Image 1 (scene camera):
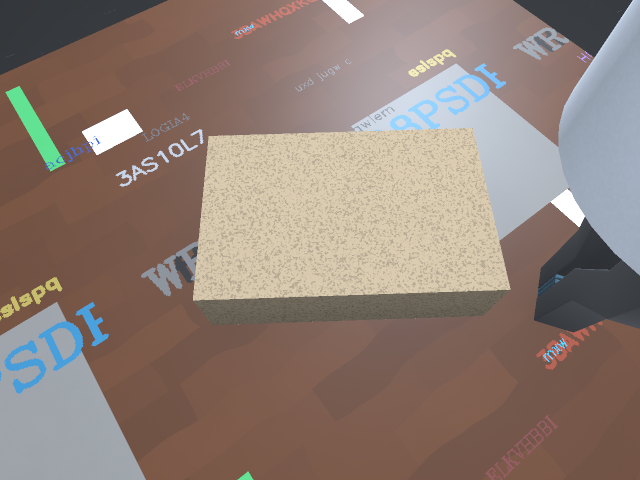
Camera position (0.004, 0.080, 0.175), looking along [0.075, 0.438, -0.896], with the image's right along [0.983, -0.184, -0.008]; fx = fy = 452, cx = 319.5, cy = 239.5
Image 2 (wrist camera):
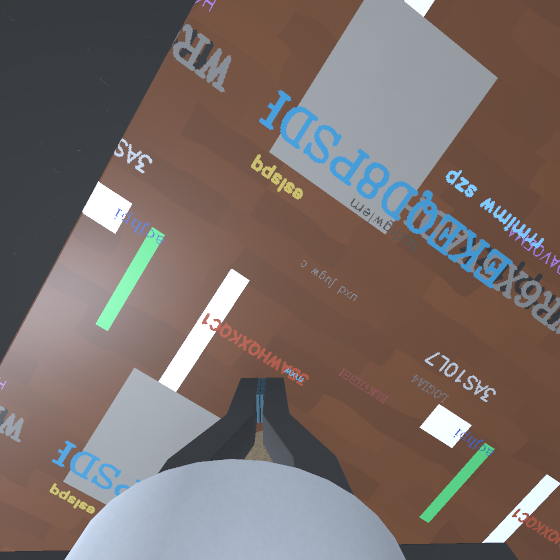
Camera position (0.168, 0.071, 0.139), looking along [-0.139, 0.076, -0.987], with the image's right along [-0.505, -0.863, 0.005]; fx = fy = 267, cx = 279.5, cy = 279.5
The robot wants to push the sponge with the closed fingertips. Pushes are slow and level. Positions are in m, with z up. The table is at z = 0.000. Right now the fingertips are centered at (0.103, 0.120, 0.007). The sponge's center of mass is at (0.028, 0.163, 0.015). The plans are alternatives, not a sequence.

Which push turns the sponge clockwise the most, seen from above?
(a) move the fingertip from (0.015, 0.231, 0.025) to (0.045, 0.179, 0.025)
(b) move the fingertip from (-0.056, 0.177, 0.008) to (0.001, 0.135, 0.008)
(a)

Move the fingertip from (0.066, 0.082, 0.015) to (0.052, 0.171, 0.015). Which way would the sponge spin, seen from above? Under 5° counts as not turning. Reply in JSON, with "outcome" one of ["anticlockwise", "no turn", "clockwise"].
{"outcome": "anticlockwise"}

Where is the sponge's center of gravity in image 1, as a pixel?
(344, 225)

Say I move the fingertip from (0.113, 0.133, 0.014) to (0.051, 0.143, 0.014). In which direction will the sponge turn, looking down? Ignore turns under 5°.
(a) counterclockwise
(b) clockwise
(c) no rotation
b

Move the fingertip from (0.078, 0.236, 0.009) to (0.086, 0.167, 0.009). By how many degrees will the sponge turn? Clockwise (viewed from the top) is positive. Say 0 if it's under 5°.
26

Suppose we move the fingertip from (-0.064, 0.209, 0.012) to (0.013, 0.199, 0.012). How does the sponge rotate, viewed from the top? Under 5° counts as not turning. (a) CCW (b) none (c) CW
c
